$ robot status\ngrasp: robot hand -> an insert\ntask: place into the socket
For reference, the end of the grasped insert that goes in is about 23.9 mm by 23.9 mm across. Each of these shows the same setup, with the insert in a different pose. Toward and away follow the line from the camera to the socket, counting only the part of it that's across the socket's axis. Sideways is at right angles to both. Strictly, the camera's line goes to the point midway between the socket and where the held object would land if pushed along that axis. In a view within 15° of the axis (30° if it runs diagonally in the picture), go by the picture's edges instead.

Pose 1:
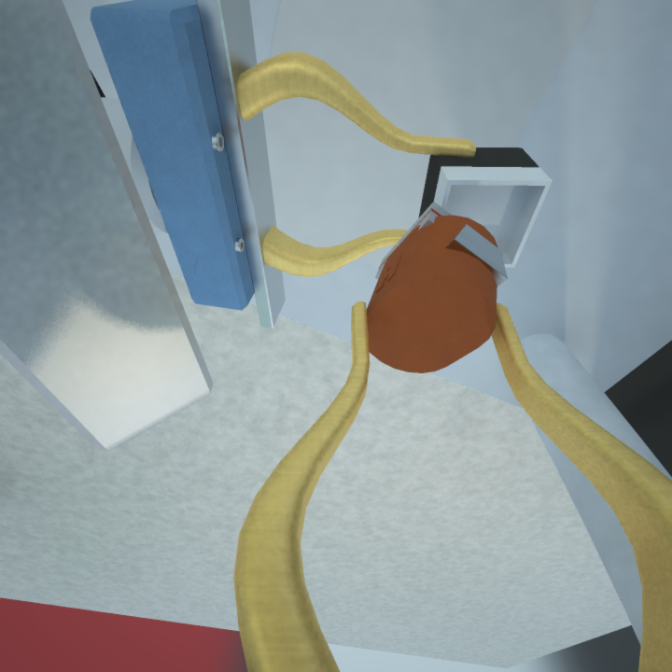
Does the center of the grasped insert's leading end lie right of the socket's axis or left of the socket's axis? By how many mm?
14 mm left
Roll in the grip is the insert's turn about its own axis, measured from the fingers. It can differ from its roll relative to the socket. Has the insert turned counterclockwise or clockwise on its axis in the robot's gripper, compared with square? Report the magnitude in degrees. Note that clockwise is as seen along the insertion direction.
29 degrees clockwise
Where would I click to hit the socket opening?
(484, 227)

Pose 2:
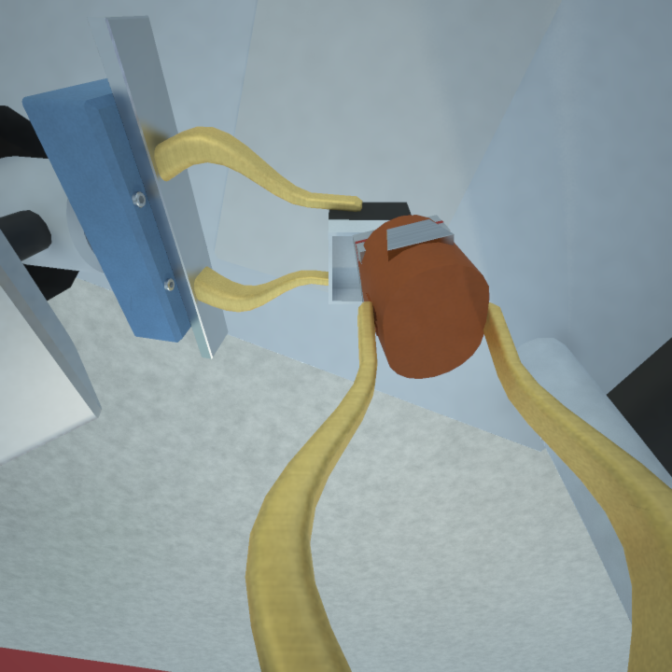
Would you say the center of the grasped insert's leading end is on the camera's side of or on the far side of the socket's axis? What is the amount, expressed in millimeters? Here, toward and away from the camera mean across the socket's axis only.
7 mm to the camera's side
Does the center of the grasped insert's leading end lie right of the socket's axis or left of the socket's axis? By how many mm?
8 mm right
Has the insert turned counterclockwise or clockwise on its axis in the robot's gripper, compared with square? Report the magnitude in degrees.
10 degrees counterclockwise
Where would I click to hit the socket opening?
(370, 271)

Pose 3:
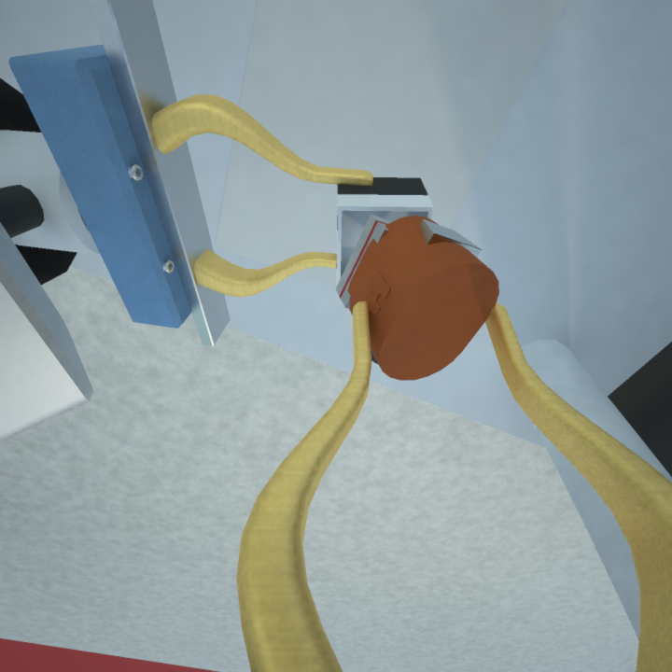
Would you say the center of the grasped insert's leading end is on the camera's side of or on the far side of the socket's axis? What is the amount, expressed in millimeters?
0 mm
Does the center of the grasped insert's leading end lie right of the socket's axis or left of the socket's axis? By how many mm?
1 mm right
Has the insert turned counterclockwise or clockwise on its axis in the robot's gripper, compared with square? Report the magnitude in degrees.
23 degrees clockwise
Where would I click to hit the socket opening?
(381, 249)

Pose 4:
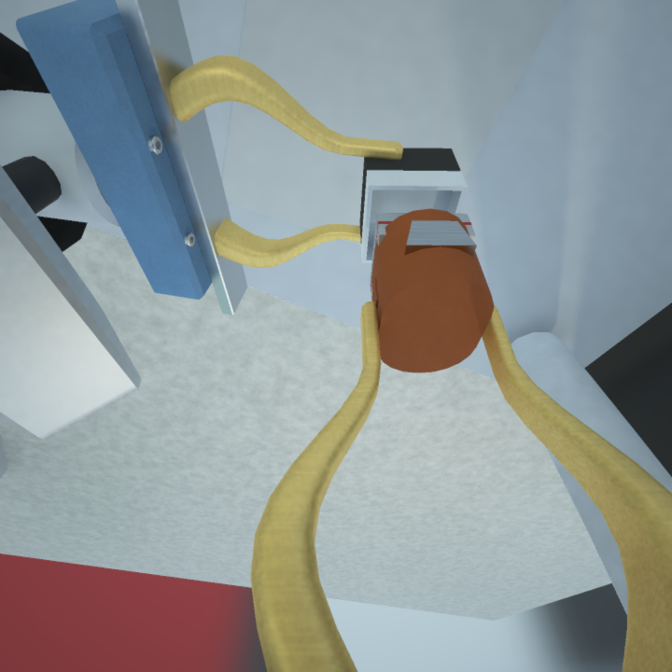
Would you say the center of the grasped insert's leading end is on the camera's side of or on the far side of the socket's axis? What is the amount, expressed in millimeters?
0 mm
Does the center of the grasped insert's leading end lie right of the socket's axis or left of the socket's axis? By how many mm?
0 mm
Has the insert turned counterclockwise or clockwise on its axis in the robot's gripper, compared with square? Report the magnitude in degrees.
0 degrees
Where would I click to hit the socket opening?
(409, 228)

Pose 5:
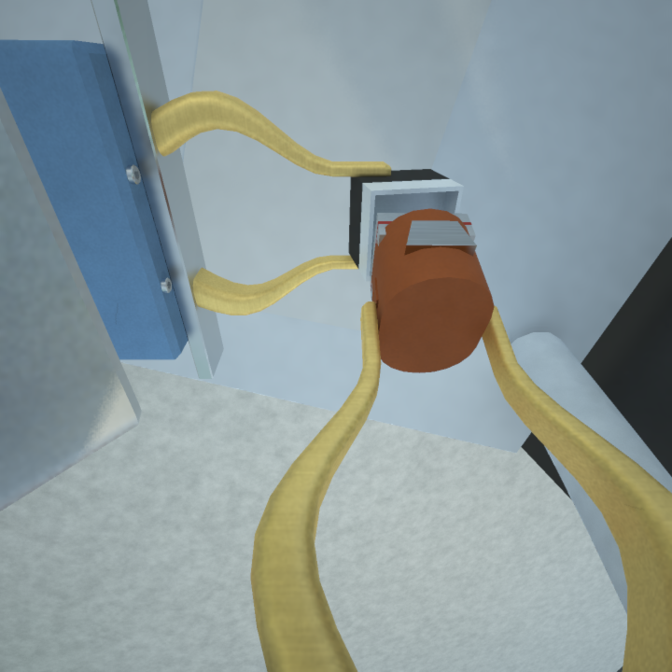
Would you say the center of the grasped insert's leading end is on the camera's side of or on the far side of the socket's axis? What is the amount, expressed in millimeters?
0 mm
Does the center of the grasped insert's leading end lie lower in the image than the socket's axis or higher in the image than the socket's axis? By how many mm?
2 mm lower
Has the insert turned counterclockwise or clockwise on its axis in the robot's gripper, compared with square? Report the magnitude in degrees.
0 degrees
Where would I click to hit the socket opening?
(412, 236)

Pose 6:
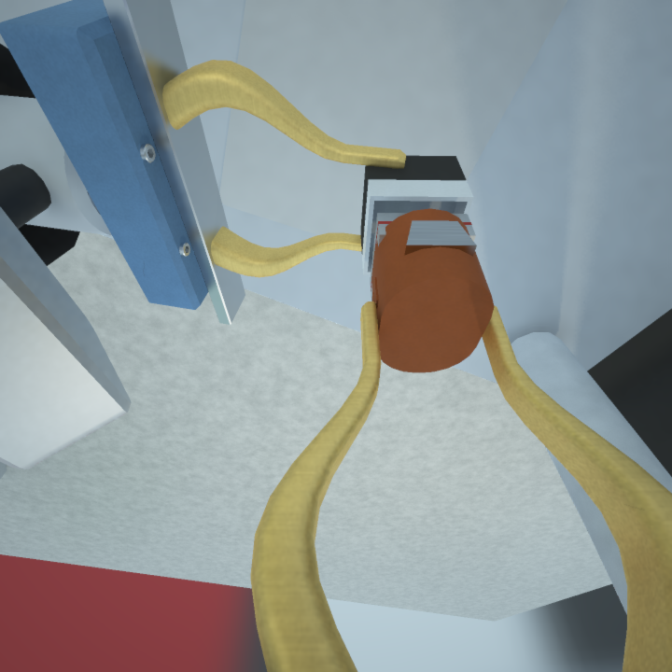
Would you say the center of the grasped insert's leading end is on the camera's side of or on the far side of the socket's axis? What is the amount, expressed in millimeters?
1 mm to the far side
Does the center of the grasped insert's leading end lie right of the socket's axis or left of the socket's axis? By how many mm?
0 mm
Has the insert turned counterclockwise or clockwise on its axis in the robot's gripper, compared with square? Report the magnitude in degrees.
0 degrees
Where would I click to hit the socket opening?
(413, 239)

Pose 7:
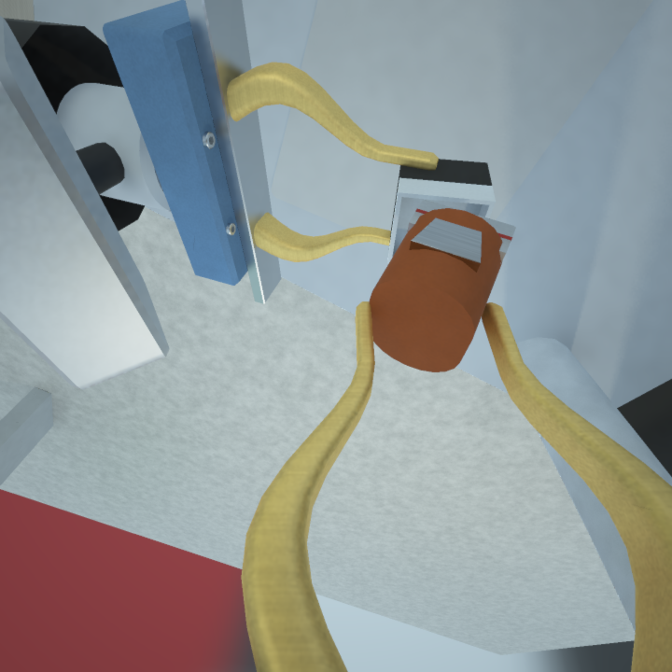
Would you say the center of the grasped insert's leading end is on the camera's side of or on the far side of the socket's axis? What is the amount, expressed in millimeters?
5 mm to the camera's side
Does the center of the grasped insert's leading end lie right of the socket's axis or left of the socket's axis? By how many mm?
6 mm right
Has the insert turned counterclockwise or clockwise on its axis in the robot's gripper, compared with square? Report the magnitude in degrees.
3 degrees counterclockwise
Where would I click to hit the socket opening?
(435, 237)

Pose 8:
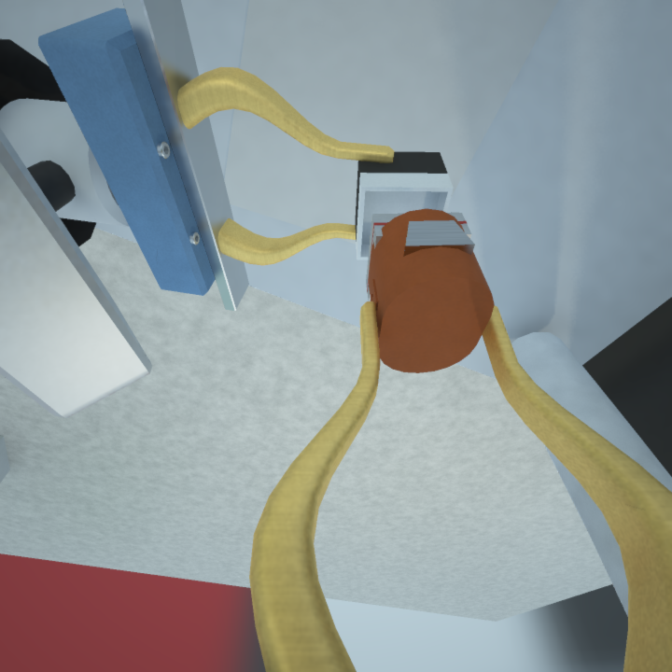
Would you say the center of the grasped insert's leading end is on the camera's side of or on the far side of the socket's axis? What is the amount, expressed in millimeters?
4 mm to the camera's side
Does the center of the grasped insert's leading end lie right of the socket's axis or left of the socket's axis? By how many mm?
1 mm right
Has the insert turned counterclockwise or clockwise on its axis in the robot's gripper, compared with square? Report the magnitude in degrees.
0 degrees
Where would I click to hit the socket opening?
(400, 227)
